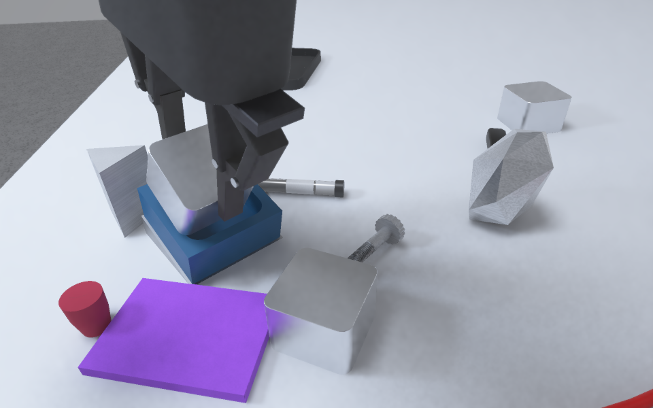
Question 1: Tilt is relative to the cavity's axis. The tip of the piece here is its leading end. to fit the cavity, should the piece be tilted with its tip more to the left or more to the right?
right

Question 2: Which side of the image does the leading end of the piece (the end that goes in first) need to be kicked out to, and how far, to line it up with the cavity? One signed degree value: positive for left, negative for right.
-11°

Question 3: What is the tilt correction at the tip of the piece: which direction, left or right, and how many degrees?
Right, 11°

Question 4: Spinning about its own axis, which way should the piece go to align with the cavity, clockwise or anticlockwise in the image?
It should go clockwise.

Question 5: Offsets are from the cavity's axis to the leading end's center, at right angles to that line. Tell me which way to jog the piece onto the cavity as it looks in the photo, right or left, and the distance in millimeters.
Right, 7.3 millimeters

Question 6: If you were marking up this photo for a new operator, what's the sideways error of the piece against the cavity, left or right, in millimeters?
Left, 7.3 mm

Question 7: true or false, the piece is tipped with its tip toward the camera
false

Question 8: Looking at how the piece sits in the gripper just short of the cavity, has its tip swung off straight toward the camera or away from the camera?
Its tip has swung 17° away from the camera.
